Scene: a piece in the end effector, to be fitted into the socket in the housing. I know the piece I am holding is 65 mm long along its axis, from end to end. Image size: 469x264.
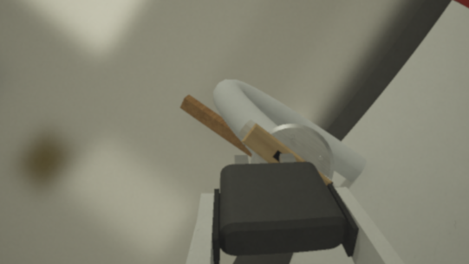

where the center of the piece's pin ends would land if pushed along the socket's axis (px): x=267, y=159
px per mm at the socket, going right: 1.8
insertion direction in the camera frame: [0.18, 0.18, 0.97]

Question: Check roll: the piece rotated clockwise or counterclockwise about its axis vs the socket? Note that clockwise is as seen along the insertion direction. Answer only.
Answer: counterclockwise

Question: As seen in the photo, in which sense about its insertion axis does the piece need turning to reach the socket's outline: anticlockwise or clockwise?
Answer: clockwise
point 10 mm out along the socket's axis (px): x=295, y=169

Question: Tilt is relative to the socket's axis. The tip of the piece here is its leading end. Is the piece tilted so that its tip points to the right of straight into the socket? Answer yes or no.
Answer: no

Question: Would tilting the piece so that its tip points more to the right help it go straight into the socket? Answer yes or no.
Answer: yes

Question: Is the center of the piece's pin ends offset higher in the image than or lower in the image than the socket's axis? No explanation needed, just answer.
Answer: higher

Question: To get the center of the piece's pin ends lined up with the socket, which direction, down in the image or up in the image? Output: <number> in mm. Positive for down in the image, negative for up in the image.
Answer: 5.9
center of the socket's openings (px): x=296, y=169

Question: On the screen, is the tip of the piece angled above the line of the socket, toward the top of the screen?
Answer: Yes

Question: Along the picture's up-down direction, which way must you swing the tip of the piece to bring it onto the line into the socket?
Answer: Downward
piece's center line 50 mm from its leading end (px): x=279, y=215
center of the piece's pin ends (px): x=263, y=157

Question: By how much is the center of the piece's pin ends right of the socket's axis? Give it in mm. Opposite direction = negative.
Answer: -15.5

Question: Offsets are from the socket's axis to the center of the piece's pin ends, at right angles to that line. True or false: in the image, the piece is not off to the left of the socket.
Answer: False
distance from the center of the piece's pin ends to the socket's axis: 16.6 mm
